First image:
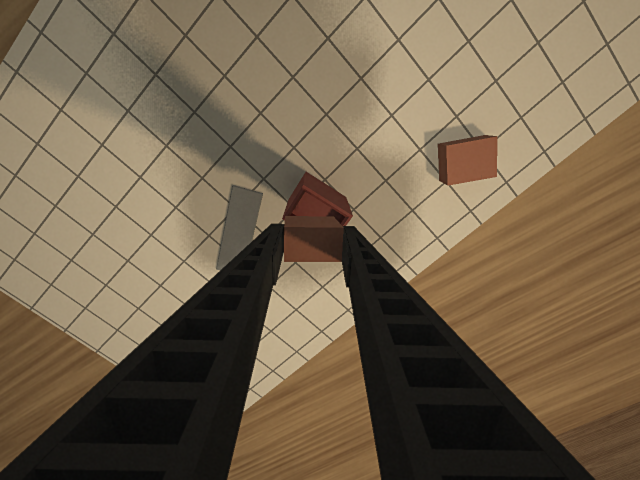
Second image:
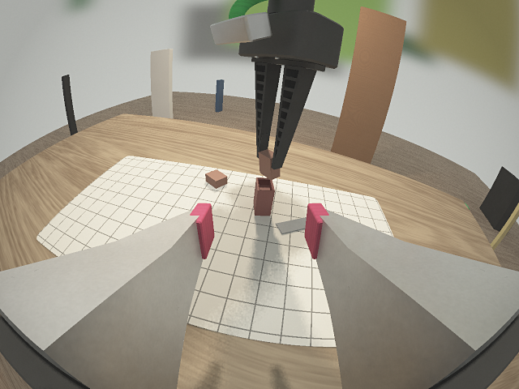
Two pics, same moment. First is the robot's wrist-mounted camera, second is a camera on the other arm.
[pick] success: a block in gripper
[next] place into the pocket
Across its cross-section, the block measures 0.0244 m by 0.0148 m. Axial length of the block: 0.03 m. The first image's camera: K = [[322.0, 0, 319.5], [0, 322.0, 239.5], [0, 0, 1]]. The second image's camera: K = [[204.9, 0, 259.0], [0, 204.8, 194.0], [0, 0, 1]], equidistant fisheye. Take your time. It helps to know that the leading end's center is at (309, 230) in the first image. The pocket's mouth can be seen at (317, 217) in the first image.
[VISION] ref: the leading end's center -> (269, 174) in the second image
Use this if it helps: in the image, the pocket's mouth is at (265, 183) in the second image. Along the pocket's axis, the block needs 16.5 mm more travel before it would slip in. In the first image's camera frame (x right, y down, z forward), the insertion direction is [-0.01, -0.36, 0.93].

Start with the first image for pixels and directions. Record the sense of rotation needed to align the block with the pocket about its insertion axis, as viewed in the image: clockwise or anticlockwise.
clockwise

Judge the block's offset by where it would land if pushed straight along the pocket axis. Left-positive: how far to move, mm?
-4 mm

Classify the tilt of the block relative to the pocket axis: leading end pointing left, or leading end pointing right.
Left

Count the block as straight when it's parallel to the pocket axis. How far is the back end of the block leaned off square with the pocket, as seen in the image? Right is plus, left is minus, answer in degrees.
4°

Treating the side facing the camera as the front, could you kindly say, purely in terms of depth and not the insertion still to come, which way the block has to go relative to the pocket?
Toward the front

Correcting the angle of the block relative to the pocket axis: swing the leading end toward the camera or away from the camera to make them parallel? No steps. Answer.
Toward

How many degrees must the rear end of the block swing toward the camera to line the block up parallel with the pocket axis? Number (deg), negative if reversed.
-9
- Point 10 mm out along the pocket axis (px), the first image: (317, 223)
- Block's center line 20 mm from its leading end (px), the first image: (312, 239)
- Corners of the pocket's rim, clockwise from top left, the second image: (258, 178), (270, 179), (272, 189), (259, 189)
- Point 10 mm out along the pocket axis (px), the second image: (266, 177)
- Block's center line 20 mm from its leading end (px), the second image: (269, 160)
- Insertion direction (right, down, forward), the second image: [-0.11, 0.81, 0.58]
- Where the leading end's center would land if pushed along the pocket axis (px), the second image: (268, 185)
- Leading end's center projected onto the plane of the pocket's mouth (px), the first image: (309, 220)

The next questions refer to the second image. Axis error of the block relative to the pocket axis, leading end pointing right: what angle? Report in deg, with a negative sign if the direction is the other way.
9

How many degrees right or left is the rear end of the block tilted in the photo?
9° left.
